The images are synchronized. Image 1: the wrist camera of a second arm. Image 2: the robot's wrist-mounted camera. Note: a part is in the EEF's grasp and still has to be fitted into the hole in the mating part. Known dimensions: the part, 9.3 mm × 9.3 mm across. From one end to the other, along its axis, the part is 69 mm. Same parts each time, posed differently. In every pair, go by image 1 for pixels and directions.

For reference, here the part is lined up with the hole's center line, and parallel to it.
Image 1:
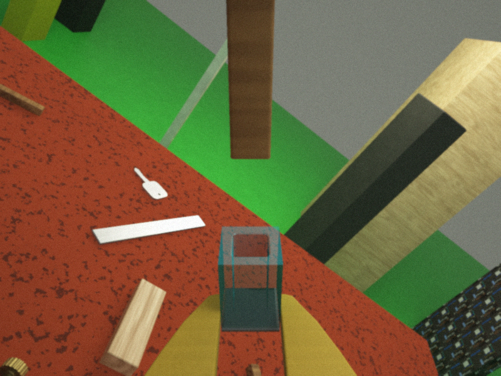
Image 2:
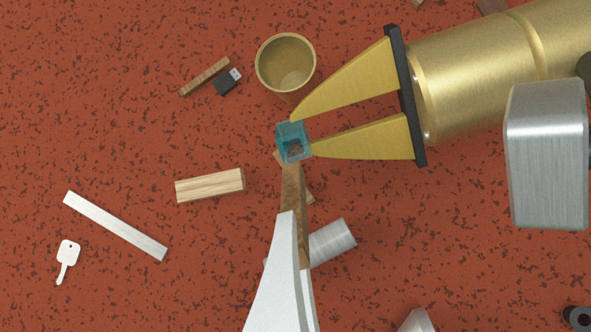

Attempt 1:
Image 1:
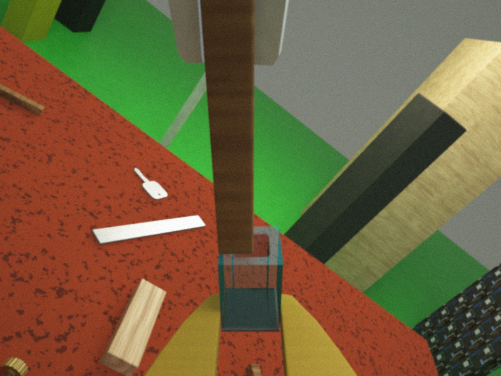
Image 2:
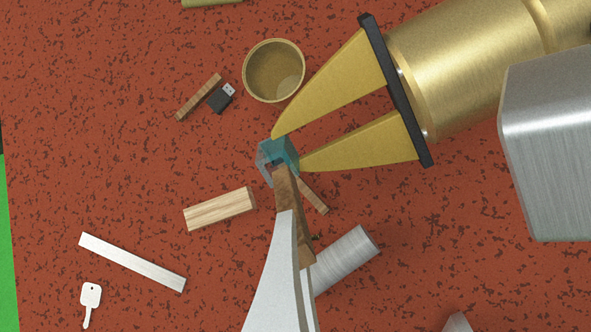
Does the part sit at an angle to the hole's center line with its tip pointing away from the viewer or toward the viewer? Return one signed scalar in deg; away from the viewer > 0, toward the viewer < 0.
7
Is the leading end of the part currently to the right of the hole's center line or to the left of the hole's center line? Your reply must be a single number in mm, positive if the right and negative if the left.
-3.9
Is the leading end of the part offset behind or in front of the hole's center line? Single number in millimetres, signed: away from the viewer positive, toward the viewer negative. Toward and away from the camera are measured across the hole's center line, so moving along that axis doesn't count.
-1.6
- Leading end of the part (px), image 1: (236, 241)
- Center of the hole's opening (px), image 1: (250, 244)
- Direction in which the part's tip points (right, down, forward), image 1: [0.00, 0.81, 0.59]
